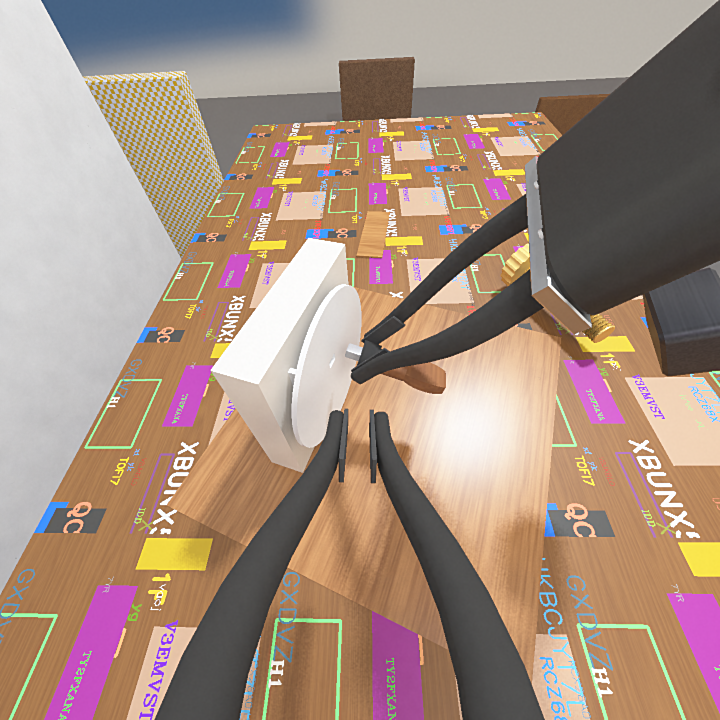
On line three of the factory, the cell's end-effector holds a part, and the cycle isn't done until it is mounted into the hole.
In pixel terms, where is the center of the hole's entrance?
(332, 360)
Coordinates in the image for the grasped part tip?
(346, 349)
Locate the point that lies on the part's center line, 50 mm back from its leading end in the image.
(419, 374)
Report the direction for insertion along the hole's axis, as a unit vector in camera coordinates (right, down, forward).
[-0.94, -0.24, 0.23]
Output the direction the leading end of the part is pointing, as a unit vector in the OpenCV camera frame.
[-0.95, -0.32, 0.00]
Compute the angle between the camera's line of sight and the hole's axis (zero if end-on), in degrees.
72°
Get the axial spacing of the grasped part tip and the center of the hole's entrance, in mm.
7 mm
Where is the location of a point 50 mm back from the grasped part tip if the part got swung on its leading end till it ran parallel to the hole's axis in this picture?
(422, 368)
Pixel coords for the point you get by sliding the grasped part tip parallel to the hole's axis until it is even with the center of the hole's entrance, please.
(336, 347)
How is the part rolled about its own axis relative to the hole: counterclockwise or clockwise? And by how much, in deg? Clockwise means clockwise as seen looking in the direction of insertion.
Unclear from this view: probably between 41° clockwise and 6° clockwise. I'd look again from closer, or from another side.
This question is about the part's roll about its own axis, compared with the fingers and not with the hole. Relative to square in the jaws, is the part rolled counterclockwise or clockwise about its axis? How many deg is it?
Unclear from this view: somewhere between 39° clockwise and 4° clockwise. I'd look again from closer, or from another side.
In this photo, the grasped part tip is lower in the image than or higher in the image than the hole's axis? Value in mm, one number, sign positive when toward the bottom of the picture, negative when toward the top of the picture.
-9
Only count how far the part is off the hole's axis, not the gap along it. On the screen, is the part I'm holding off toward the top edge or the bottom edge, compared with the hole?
top
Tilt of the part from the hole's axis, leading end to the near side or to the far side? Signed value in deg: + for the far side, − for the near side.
-14
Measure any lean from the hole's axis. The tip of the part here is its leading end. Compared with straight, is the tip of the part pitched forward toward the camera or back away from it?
The tip is pitched forward toward the camera.
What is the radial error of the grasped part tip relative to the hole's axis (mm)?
9 mm
